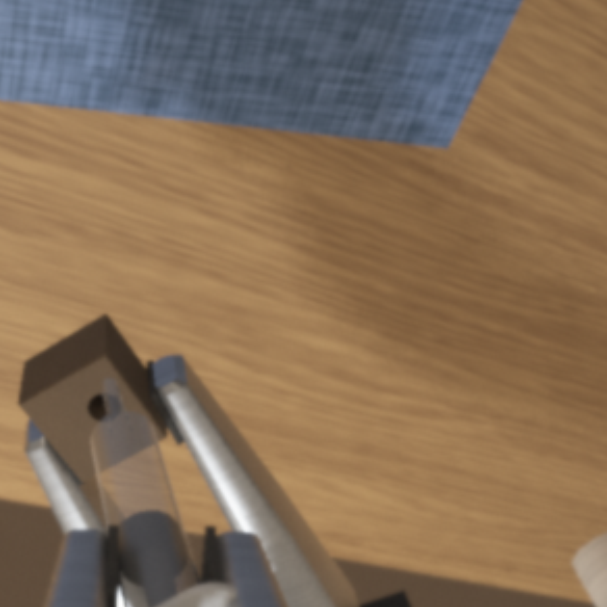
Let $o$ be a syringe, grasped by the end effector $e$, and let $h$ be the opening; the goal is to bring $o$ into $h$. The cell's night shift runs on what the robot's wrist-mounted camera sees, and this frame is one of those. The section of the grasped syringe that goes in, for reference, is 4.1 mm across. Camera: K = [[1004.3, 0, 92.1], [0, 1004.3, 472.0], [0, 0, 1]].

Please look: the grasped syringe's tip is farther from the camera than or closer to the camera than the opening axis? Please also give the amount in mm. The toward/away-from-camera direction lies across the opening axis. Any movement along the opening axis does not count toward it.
9.2 mm closer
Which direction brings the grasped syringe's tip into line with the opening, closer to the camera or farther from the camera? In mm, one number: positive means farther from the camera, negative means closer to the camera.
9.2
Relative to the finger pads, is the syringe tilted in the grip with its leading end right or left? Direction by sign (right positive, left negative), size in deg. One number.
-7.5
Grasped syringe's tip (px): (109, 385)
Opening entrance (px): (104, 407)
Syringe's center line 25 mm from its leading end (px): (126, 452)
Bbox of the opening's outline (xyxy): [87, 393, 121, 421]
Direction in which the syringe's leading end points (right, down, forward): [-0.11, -0.57, 0.82]
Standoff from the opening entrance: 6.0 mm
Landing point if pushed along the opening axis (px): (109, 370)
